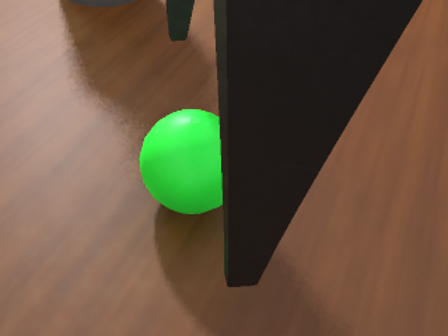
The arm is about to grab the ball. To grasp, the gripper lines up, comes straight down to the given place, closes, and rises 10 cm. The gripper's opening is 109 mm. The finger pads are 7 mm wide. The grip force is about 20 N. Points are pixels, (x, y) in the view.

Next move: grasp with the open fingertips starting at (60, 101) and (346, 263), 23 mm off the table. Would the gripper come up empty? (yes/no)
yes
